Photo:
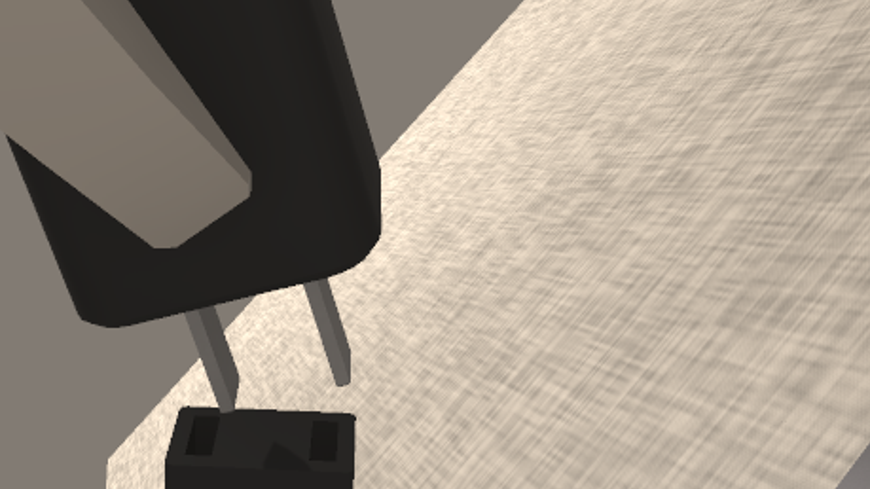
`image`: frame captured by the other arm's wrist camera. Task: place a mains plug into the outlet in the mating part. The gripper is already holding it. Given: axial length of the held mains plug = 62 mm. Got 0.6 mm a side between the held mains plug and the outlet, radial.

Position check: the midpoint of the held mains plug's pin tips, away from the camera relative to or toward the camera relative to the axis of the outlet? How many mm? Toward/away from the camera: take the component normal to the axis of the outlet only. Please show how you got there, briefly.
Tip at [288, 384], outlet at [263, 437]
Gap along the axis ≈ 3.5 mm
Pushed straight in, it lands at [287, 413]
Its miss has a component of 24.5 px away from the camera
Scale that way ≈ 5.09 px/mm
Offset = 24.5 / 5.09 = 4.8 mm
Answer: 4.8 mm away

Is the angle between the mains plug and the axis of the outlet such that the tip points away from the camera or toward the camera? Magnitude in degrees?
1° away

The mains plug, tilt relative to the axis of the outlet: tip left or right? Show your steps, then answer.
Tip at [288, 384]
30 mm back along its center line: [201, 133]
If it were straight, that would be at [293, 119]
The difference has a component of 91.7 px left
At about 10.06 px/mm, that's 91.7 / 10.06 = 9.1 mm
Its tail end leans asin(9.1 / 30) = 18° that way, so its tip points right
Answer: right

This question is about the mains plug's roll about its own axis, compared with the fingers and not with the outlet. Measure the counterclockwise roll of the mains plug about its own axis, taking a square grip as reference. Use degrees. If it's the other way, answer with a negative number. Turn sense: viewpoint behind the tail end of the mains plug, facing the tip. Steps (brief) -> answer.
Across its tip, its midline runs from [225, 399] to [351, 370]
Square in the fingers, that would run from [225, 400] to [351, 369]
So it's rolled about 1° clockwise
Answer: -1
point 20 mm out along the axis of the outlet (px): [265, 262]
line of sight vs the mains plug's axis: 60°
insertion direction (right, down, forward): [-0.03, 0.95, 0.31]
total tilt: 18°
